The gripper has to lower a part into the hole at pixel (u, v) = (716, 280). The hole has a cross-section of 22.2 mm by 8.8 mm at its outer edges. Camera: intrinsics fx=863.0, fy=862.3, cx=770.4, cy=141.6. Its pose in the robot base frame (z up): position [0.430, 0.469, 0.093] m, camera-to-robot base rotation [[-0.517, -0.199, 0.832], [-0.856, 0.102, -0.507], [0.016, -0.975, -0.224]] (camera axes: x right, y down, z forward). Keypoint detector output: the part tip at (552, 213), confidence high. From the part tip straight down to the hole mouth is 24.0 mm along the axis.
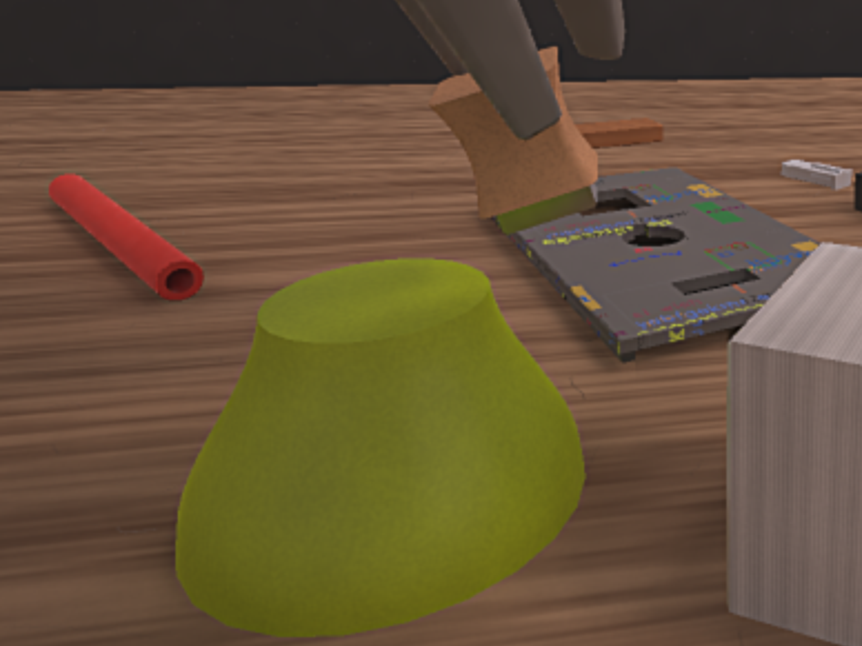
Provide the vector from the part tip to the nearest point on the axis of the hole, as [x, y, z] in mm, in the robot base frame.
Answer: [-1.8, -41.5, 0.0]
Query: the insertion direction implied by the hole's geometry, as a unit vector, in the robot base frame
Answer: [0.00, 0.00, -1.00]
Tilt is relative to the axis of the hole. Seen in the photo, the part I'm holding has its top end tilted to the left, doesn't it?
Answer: Yes
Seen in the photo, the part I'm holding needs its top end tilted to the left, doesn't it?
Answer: No
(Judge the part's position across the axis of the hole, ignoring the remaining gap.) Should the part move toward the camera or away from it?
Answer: away
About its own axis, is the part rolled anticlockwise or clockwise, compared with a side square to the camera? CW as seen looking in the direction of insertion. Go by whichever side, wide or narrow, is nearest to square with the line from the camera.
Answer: clockwise
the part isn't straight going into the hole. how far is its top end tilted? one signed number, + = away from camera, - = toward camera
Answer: -9°
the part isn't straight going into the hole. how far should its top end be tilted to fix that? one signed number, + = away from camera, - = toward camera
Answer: +9°
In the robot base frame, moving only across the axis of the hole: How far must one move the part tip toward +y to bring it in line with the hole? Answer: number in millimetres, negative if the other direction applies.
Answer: -41
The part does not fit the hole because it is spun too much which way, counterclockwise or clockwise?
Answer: clockwise
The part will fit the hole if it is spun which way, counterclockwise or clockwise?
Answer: counterclockwise
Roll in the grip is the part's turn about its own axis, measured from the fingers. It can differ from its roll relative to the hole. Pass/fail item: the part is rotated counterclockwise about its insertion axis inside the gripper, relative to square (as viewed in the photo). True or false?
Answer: False
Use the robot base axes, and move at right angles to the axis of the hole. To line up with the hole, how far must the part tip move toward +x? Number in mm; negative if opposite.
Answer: -2
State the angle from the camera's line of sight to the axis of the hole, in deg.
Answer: 68
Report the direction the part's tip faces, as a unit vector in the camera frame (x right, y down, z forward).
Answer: [0.25, 0.88, 0.40]
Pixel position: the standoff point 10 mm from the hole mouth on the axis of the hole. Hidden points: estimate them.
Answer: (716, 244)
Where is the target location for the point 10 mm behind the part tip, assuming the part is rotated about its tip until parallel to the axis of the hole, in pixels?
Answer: (550, 171)
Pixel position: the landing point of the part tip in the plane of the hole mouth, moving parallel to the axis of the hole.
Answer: (556, 310)
